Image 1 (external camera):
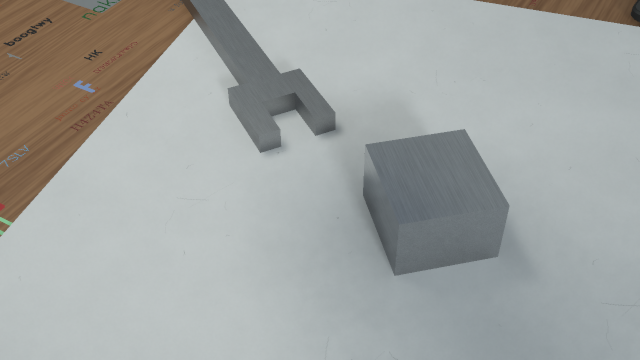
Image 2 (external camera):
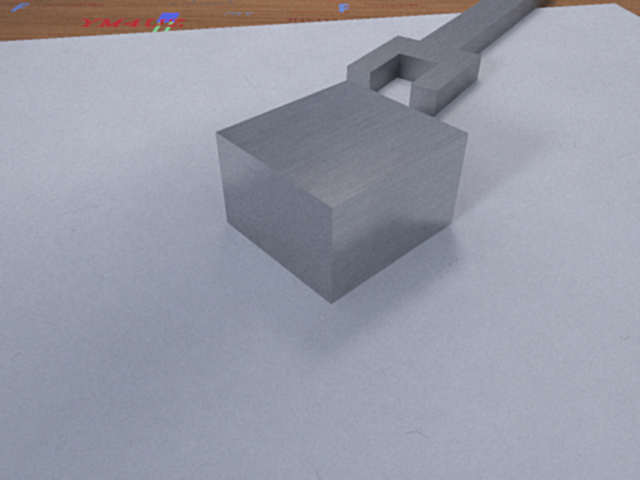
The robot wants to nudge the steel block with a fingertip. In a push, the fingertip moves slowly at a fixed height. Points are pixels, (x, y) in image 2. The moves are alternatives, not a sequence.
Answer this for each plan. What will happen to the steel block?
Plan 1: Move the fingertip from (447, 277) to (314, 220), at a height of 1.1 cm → It slides, and turns clockwise by about 20° (seen from above).
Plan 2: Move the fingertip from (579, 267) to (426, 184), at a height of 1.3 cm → It slides, and turns counterclockwise by about 30° (seen from above).
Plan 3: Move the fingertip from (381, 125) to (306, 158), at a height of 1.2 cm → It slides, and turns counterclockwise by about 30° (seen from above).
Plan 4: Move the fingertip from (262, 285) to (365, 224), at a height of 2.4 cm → It slides, and turns counterclockwise by about 20° (seen from above).
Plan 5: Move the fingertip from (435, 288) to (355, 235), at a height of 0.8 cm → It slides, and turns clockwise by about 5° (seen from above).
